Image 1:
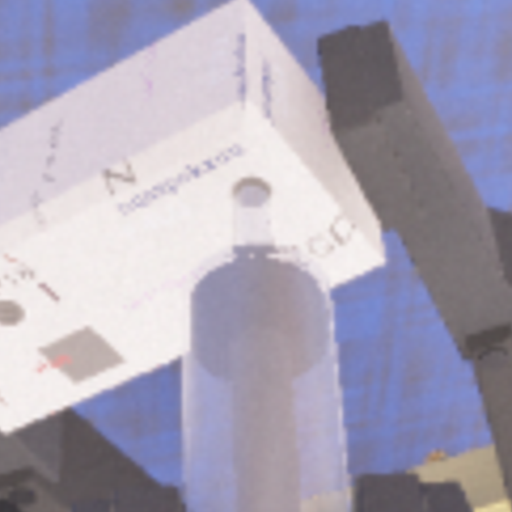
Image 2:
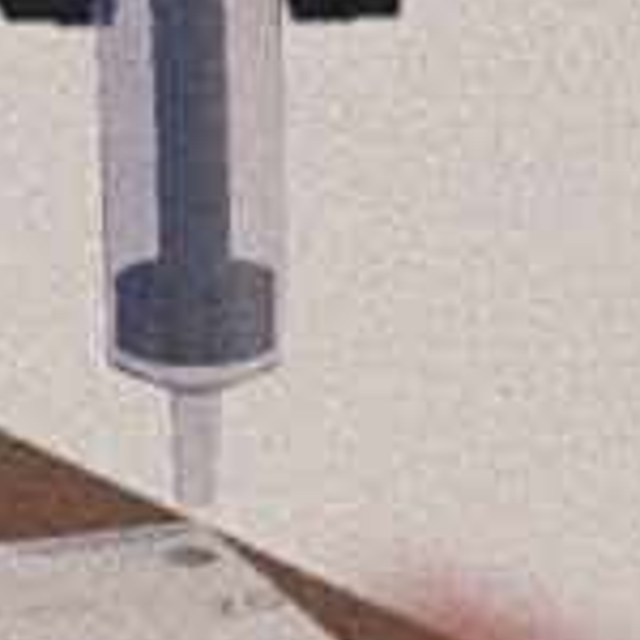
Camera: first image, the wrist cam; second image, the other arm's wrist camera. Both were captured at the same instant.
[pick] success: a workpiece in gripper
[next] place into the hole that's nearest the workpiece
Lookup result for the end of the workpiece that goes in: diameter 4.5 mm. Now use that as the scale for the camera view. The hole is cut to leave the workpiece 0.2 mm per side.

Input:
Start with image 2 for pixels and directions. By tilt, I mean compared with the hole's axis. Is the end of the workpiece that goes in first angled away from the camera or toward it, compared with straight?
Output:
away

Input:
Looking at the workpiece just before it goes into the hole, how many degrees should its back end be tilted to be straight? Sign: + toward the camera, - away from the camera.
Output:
-4.6°

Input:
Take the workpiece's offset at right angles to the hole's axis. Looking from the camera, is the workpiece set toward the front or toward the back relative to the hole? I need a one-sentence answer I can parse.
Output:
It is set toward the back.
